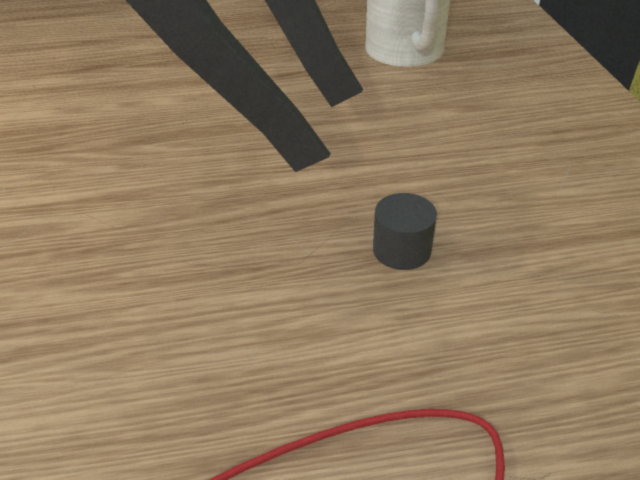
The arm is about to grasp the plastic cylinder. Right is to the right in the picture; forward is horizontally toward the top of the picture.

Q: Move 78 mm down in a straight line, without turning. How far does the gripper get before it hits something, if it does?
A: About 71 mm
